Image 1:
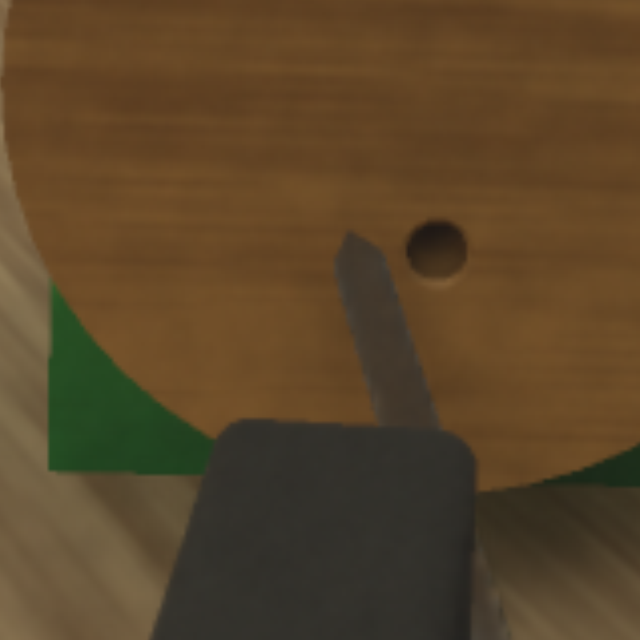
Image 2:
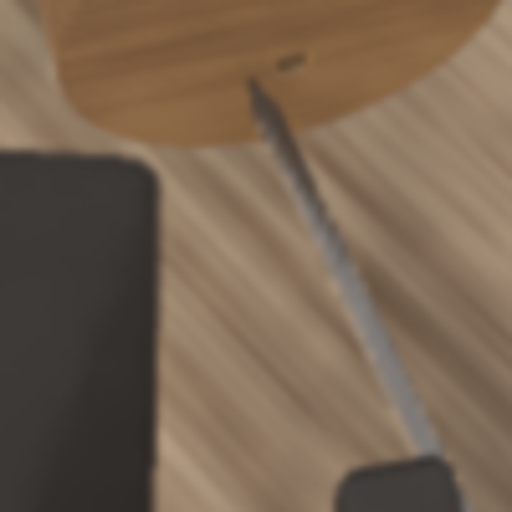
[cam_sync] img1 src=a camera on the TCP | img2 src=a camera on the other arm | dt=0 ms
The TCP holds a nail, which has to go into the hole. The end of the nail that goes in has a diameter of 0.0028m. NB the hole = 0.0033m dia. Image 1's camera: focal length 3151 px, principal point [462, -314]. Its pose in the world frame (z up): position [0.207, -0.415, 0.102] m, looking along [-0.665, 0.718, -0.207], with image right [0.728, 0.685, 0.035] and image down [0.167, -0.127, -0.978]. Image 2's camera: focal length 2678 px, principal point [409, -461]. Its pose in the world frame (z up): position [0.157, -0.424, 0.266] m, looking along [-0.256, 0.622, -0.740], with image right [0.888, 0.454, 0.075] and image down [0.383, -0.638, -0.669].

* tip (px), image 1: [349, 234]
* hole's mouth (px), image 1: [437, 253]
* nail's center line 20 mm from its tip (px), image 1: [402, 404]
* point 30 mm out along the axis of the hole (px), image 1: [442, 516]
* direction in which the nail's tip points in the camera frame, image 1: [-0.16, -0.23, 0.96]
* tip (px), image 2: [249, 78]
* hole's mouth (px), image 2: [292, 64]
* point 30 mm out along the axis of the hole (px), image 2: [380, 345]
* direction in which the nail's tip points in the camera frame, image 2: [-0.42, -0.70, 0.57]
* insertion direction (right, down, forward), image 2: [-0.29, -0.72, 0.62]
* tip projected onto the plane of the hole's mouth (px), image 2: [246, 67]
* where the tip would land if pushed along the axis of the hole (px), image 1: [350, 225]

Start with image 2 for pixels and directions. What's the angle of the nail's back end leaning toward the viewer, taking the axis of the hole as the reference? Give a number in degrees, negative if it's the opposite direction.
-3

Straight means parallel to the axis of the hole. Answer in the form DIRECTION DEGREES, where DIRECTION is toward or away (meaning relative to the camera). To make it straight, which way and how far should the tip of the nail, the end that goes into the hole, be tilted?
away 3

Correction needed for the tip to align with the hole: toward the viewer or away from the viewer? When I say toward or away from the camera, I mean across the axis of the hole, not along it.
away

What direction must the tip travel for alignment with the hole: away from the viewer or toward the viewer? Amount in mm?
2.3 mm away

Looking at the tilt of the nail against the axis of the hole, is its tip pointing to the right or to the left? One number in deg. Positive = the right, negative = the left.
-8

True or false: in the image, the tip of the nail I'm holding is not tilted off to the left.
False
